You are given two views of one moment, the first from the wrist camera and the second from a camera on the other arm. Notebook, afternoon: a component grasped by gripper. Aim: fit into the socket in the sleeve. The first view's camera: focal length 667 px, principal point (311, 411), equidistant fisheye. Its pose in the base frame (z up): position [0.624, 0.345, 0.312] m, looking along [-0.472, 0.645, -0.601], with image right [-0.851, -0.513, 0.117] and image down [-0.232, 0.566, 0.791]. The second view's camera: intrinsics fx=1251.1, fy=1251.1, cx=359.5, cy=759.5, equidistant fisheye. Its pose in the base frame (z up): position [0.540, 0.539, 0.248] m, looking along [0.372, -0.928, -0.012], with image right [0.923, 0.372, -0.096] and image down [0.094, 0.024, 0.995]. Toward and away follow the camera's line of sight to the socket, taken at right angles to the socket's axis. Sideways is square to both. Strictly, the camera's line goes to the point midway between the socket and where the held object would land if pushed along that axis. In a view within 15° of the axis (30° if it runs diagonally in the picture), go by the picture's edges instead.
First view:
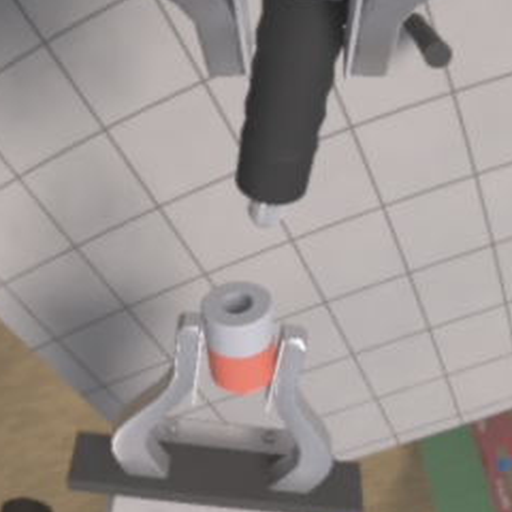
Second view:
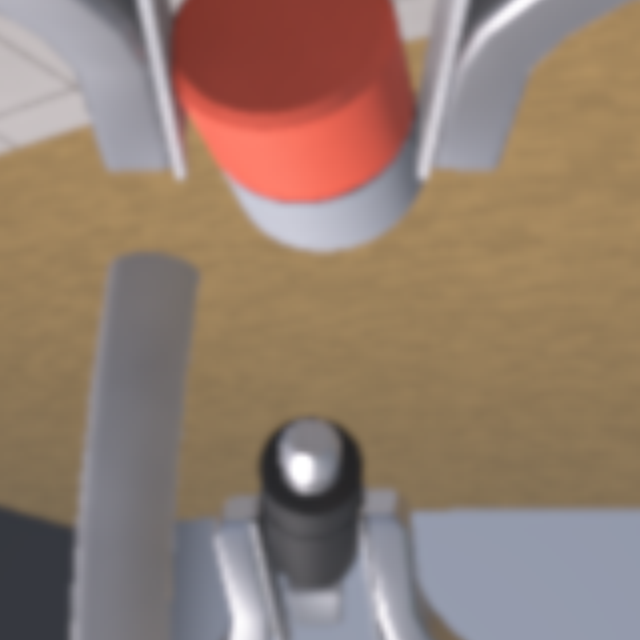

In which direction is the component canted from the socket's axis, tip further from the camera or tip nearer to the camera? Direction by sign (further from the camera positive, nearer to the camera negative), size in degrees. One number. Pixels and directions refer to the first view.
7
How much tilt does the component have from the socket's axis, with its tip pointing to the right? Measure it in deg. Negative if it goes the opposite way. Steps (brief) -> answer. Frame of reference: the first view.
Tip at (264, 219)
30 mm back along its center line: (290, 81)
If it were straight, that would be at (259, 71)
The difference has a component of 29.6 px to the right
At about 6.29 px/mm, that's 29.6 / 6.29 = 4.7 mm
Its back end leans asin(4.7 / 30) = 9° that way, so its tip points to the left
So: -9
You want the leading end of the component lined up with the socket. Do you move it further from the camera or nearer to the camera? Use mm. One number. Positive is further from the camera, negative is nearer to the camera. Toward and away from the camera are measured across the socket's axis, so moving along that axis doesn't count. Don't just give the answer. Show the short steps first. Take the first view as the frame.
The first view: tip at (264, 219), socket at (236, 303)
The second view: tip at (309, 439), socket at (331, 165)
Let g be the gap along the axis, d the offset away from the first view's camera, and s the offset to the right in the first view
s ≈ 7.0 mm
In the first view it looks 15.1 mm out along the axis: 0.75 g + 0.66 d - 0.02 s = 15.1
In the second view it looks 28.6 mm out along the axis: 0.48 g - 0.81 d - 0.35 s = 28.6
Solving: g = 35.5 mm, d = -17.3 mm
So: 17.3
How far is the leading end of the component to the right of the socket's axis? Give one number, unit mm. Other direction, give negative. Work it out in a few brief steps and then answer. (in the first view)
Tip at (264, 219), socket at (236, 303)
Gap along the axis ≈ 35.6 mm
Pushed straight in, it lands at (270, 352)
Its miss has a component of 30.0 px to the right
Scale that way ≈ 4.31 px/mm
Offset = 30.0 / 4.31 = 7.0 mm
So: 7.0
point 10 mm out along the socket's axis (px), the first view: (233, 270)
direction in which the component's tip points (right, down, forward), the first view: [-0.18, 0.54, 0.82]
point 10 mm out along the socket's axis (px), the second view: (348, 210)
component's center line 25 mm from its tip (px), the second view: (312, 505)
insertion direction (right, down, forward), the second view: [-0.14, 0.01, -0.99]
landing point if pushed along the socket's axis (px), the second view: (235, 342)
